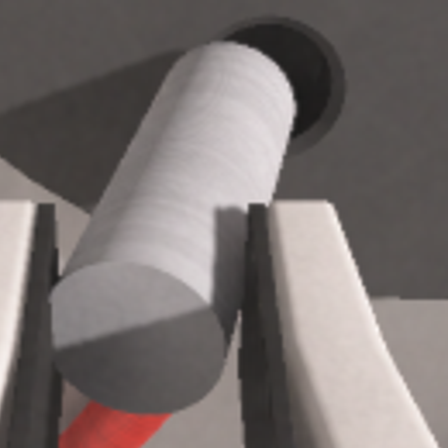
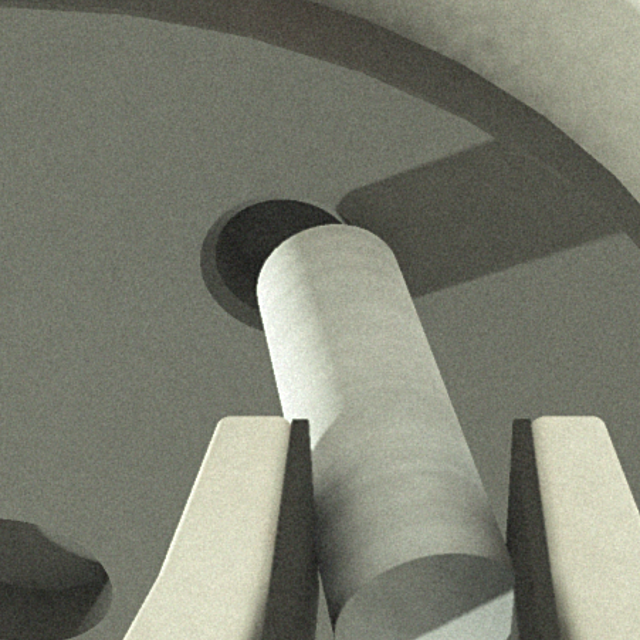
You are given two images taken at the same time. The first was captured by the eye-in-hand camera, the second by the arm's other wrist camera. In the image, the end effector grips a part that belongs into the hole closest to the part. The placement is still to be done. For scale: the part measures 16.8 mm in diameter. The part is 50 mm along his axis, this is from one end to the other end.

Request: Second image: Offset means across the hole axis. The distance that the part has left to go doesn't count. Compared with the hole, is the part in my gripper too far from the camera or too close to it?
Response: It's too close to the camera.
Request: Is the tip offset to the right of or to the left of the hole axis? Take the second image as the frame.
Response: right
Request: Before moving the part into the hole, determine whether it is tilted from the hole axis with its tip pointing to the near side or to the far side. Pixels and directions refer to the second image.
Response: far side
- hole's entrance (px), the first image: (267, 90)
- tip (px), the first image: (227, 105)
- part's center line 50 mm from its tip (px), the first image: (133, 339)
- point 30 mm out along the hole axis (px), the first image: (292, 204)
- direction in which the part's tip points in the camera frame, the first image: [0.22, -0.47, 0.85]
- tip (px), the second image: (329, 285)
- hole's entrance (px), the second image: (286, 268)
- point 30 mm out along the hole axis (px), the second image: (264, 443)
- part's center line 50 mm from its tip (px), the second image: (429, 617)
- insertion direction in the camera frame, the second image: [0.00, -0.67, 0.74]
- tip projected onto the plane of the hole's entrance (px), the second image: (330, 266)
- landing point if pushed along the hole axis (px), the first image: (225, 92)
